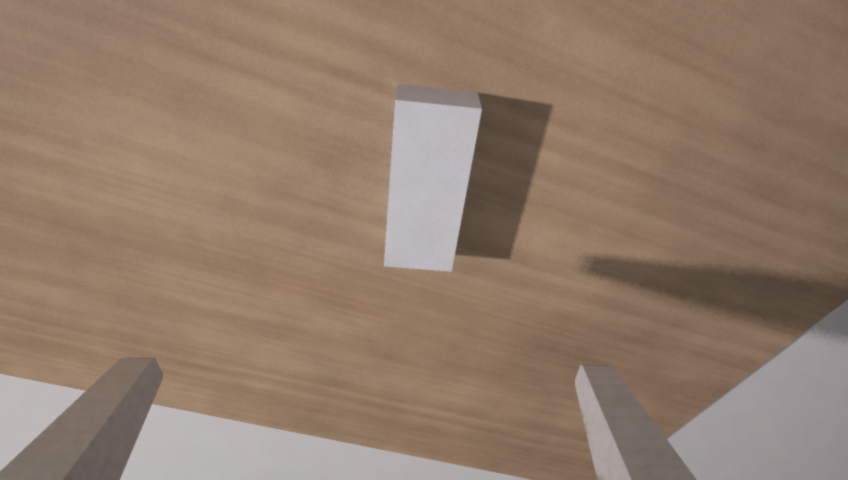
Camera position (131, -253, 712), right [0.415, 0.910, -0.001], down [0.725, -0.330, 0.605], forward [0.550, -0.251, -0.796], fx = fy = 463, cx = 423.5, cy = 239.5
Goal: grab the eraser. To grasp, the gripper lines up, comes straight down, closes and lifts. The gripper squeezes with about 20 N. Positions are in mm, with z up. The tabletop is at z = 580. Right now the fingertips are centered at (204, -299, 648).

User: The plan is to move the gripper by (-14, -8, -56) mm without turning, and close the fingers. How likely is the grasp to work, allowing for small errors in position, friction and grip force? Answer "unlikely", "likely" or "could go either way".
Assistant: could go either way

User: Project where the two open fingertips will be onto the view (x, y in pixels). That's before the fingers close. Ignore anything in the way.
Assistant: (188, 194) and (491, 201)

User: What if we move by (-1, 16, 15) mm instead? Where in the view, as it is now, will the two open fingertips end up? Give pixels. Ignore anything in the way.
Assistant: (182, 408) and (682, 416)

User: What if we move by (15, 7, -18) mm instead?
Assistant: (252, 337) and (600, 343)

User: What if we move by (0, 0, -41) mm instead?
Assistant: (223, 250) and (540, 256)
